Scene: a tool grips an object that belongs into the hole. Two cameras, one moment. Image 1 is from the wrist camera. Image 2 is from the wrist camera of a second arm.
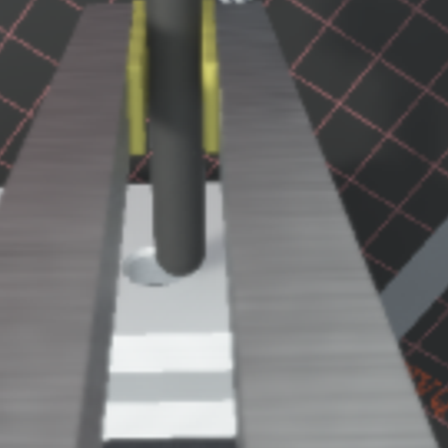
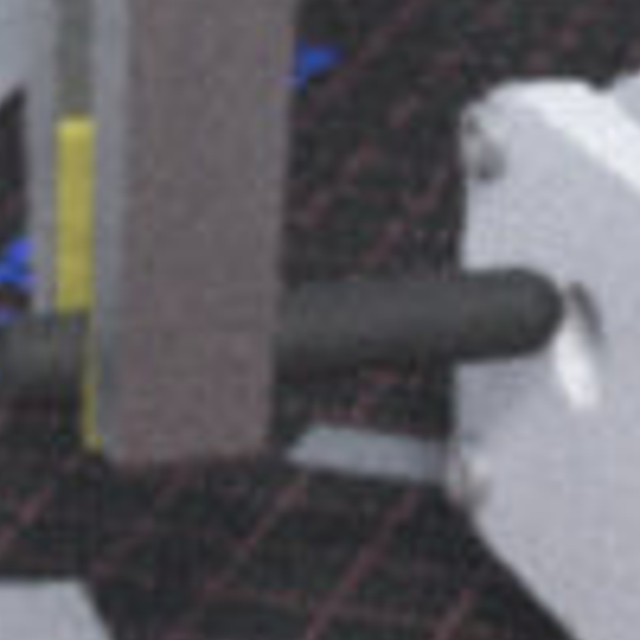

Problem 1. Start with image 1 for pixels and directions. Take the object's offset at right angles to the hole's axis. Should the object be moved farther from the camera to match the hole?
Yes
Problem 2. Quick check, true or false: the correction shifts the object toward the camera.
False
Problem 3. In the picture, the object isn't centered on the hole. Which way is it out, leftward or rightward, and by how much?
Rightward, 4 mm
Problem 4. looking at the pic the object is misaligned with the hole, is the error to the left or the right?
to the right
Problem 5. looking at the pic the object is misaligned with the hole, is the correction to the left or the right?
to the left
